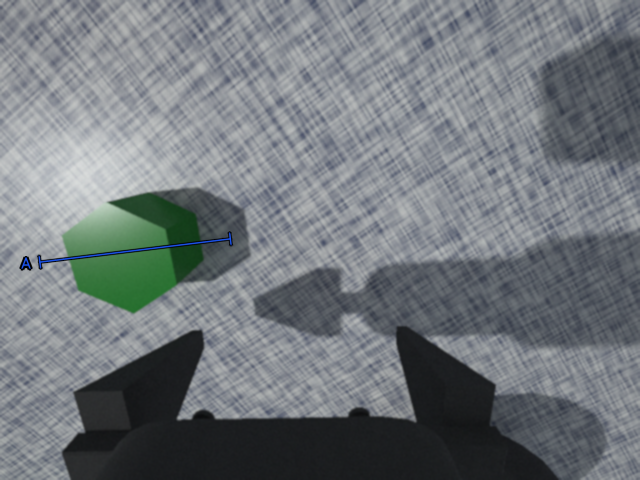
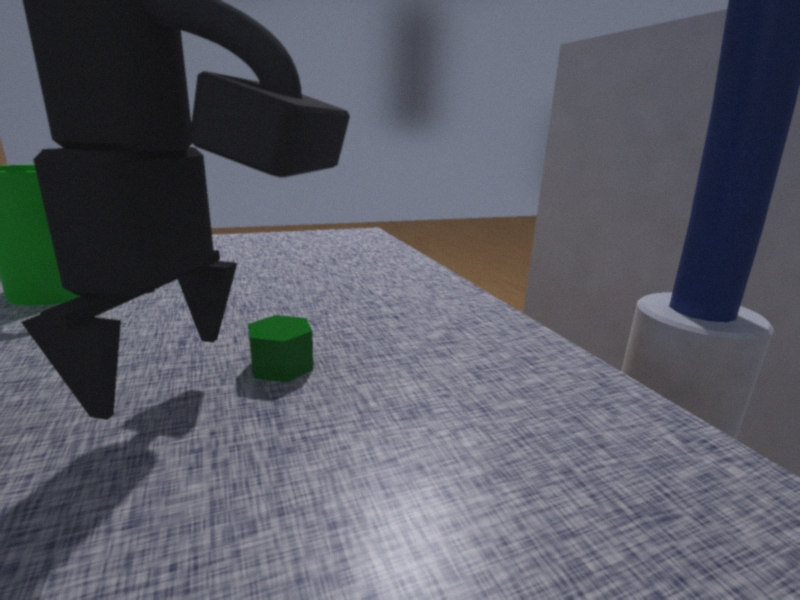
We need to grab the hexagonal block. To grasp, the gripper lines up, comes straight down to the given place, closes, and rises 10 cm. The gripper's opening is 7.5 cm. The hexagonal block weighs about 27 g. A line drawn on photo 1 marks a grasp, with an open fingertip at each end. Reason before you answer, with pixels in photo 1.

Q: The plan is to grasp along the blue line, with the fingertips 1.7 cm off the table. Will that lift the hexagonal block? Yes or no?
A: Open fingertips: [39, 262] and [230, 238]
Way in: clear.
The fingers overlap it by 1.0 cm from their tips.
Width at the pads: 3.6 cm
Once gripped, the pads press on it head-on.
Weight: about 27 g
Center of mass: [141, 249], 0.1 cm horizontally from the middle of where it's gripped
The pads can hold that.
Answer: Yes
